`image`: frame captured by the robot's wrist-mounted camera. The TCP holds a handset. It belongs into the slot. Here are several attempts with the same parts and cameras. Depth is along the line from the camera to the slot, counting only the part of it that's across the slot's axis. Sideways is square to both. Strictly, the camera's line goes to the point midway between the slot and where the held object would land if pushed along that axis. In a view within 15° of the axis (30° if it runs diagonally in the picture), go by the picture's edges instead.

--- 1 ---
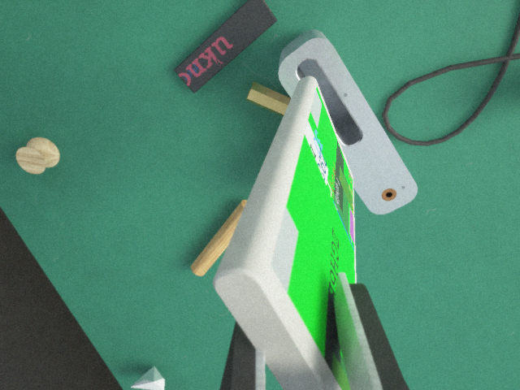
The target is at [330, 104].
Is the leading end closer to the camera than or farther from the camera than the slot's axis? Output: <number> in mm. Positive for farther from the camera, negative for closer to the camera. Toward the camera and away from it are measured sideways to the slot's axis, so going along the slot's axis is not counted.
-4

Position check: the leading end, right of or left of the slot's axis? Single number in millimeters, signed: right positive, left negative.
-6

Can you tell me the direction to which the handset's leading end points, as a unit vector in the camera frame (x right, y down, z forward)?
[0.21, -0.54, 0.82]

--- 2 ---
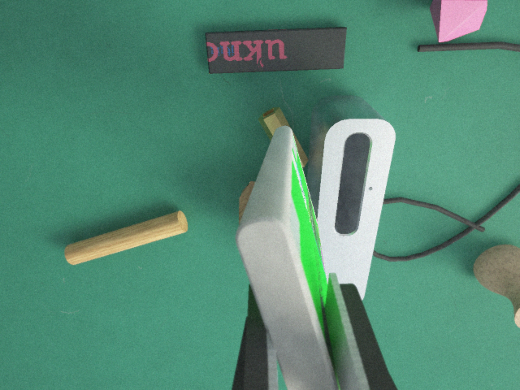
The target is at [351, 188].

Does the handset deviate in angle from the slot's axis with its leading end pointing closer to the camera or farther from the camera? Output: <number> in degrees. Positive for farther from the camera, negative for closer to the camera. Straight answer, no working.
12

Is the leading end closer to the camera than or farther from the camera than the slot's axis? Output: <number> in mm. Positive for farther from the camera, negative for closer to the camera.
-19

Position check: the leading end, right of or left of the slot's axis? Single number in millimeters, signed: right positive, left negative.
-24

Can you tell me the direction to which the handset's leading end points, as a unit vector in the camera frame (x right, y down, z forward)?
[0.10, -0.32, 0.94]

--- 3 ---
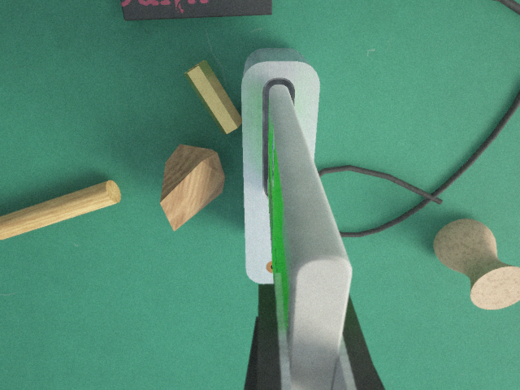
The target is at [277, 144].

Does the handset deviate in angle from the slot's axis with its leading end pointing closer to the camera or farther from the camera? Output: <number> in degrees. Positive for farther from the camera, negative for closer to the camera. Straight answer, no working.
0

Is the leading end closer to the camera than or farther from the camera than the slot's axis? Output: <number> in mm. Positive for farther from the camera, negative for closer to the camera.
0

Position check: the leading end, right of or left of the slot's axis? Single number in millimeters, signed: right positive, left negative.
0

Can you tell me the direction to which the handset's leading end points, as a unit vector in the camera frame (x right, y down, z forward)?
[0.00, -0.49, 0.87]

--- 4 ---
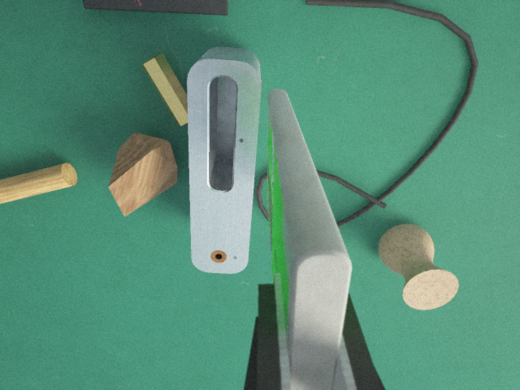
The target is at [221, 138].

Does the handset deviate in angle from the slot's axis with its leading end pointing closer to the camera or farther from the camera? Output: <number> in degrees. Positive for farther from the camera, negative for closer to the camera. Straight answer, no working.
1

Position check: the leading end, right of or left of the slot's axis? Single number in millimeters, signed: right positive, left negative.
26

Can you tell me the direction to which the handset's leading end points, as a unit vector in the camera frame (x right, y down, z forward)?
[0.00, -0.48, 0.88]

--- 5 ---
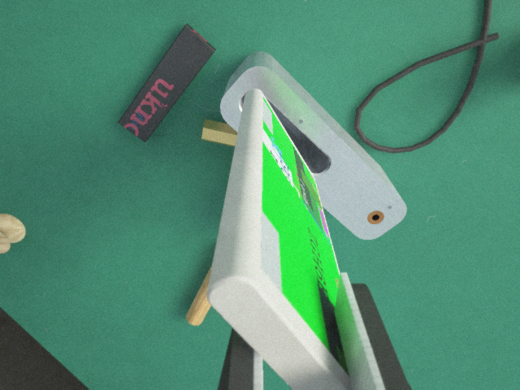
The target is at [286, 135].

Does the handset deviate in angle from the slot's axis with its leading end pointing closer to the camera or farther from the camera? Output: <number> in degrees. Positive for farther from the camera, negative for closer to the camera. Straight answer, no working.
0

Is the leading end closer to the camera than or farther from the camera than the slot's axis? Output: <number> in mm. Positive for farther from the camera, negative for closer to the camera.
-4

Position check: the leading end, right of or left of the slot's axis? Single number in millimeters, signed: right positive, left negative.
-3

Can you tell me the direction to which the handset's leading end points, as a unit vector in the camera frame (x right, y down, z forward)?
[0.02, -0.51, 0.86]

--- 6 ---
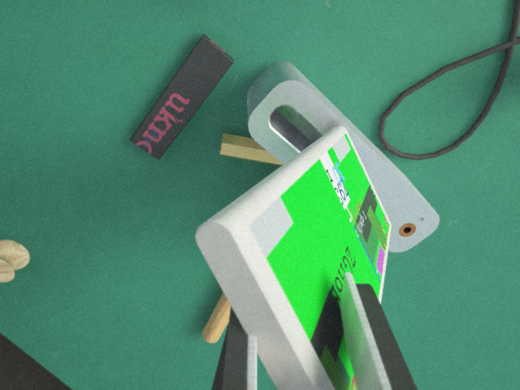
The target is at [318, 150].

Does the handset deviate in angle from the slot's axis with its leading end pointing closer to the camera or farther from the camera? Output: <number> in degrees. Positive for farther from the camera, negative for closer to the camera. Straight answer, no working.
23

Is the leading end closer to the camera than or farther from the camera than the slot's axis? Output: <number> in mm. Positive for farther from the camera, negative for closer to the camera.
17

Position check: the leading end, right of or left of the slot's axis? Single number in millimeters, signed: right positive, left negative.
10

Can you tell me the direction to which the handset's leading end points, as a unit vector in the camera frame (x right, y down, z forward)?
[0.38, -0.32, 0.87]

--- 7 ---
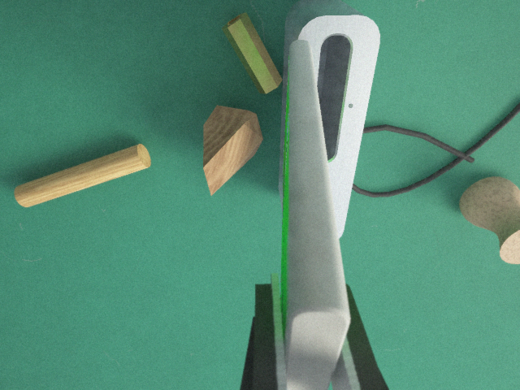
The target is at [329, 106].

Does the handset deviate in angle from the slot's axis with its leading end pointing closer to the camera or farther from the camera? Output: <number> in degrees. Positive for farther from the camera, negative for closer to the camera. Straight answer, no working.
-1

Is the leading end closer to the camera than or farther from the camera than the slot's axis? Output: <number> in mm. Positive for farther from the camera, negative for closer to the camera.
-9

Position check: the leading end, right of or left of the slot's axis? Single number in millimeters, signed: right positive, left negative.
-13

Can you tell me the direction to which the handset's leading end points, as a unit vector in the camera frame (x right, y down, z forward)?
[0.07, -0.66, 0.75]

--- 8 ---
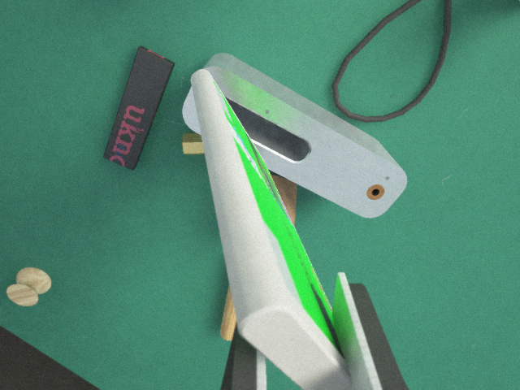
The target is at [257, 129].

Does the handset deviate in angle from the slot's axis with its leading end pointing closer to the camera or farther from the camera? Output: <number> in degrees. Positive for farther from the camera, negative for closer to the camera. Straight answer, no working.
-5

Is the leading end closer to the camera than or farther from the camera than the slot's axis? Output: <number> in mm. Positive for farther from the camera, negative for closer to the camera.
-6

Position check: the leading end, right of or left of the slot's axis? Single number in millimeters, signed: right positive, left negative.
-12

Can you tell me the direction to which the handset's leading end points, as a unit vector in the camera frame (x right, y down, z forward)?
[-0.21, -0.58, 0.79]
